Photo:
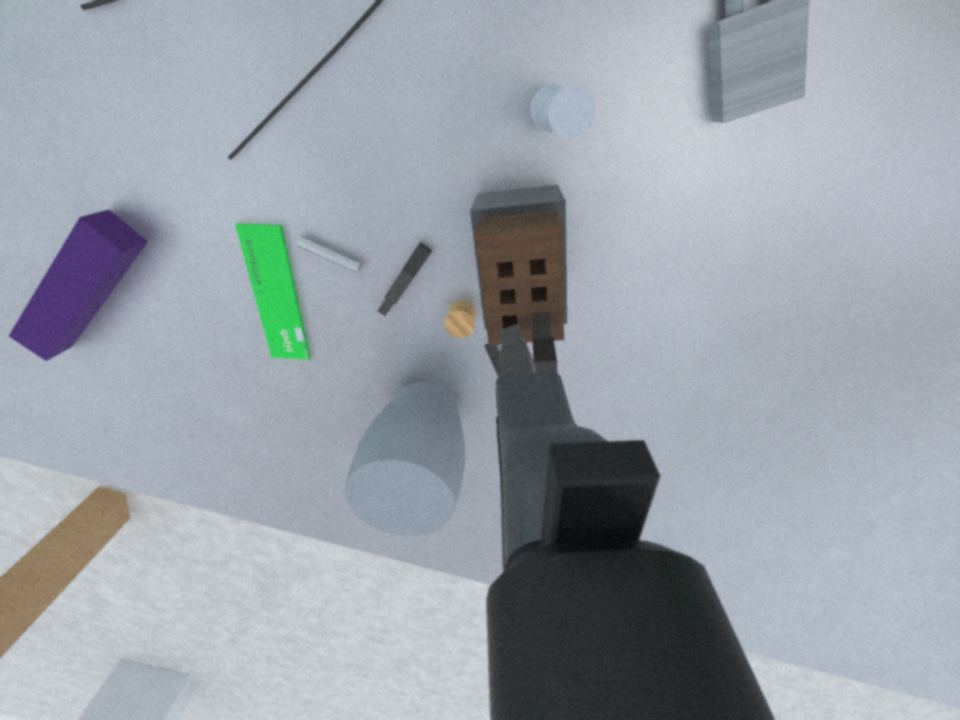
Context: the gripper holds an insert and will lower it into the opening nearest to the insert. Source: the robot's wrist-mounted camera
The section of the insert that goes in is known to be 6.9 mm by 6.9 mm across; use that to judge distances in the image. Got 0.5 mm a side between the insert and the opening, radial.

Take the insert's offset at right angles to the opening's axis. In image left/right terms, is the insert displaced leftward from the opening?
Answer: No
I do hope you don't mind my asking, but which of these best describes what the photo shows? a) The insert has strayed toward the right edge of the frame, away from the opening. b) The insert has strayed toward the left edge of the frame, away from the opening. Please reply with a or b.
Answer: a
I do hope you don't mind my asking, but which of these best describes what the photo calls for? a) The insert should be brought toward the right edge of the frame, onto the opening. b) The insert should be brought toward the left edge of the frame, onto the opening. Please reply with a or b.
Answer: b
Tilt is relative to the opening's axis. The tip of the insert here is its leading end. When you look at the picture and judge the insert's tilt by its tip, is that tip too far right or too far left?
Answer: The tip is too far left.
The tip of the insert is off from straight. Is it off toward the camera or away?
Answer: toward
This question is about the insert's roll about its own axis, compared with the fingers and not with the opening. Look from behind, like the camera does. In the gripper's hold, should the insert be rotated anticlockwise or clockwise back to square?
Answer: It should be rotated clockwise by 20.5 degrees.
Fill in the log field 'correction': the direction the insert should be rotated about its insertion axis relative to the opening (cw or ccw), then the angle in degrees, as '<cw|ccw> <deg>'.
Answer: cw 15.8
